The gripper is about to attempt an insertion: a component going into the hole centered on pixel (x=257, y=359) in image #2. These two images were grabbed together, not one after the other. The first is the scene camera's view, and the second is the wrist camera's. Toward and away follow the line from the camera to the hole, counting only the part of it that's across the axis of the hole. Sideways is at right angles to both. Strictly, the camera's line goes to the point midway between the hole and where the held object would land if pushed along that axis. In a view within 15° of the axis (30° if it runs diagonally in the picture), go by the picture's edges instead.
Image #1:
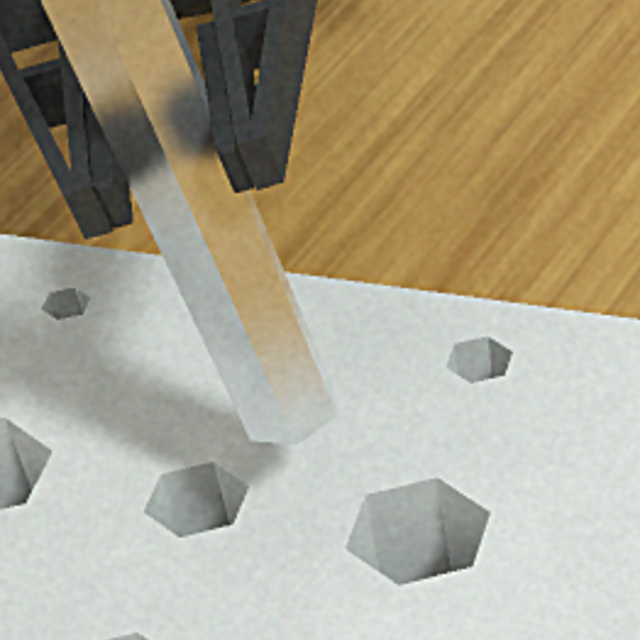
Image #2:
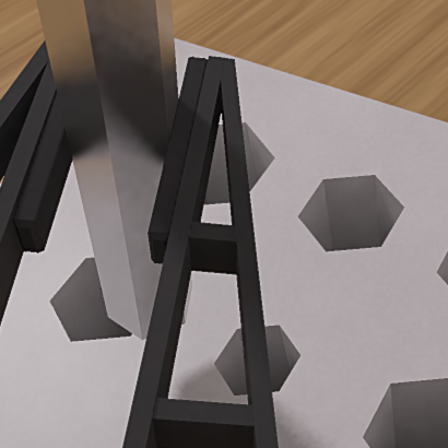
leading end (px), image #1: [291, 411]
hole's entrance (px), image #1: [196, 499]
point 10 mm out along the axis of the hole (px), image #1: [176, 427]
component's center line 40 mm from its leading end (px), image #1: [129, 50]
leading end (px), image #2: [151, 300]
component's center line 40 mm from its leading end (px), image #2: [116, 66]
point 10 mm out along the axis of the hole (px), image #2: [245, 315]
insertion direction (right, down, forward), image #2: [0.03, 0.68, 0.73]
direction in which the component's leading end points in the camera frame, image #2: [-0.14, 0.62, 0.77]
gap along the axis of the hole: 11 mm
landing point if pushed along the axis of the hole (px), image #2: [170, 349]
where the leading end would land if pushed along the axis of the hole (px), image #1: [308, 490]
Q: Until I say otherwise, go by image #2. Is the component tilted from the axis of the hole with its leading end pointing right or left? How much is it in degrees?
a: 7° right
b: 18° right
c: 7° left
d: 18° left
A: c
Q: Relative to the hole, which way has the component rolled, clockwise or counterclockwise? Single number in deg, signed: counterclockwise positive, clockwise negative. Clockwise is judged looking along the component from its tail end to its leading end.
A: 24
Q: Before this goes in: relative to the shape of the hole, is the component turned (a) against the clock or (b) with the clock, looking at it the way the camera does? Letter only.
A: a
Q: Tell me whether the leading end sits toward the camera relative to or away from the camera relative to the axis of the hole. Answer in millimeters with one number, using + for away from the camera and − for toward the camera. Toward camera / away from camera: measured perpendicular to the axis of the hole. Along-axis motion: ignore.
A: 6
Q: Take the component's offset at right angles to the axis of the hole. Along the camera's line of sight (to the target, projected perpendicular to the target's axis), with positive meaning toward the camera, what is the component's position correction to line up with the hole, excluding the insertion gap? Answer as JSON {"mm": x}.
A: {"mm": 6}
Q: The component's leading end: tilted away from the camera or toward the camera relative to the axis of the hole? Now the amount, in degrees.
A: away, 8°
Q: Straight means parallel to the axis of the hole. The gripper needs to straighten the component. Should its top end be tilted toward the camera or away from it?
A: away
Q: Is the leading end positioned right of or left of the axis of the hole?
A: left
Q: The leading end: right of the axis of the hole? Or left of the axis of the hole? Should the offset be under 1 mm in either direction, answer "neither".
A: left
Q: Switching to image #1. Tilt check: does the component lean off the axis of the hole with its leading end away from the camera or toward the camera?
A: toward
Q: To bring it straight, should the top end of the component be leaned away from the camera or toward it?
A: Lean it 5 degrees toward the camera.
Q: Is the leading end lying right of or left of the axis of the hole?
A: right
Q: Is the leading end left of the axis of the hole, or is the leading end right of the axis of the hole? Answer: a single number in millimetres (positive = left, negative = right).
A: -11
